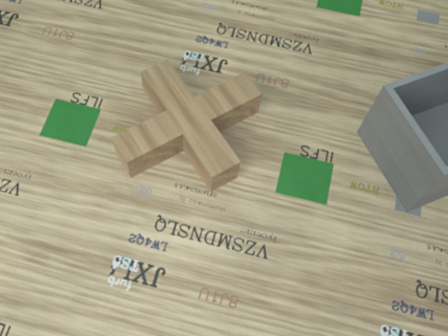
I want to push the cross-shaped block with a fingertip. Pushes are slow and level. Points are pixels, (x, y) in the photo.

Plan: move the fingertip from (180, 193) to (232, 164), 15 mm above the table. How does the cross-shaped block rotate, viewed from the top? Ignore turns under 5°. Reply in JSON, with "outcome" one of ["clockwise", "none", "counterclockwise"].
{"outcome": "counterclockwise"}
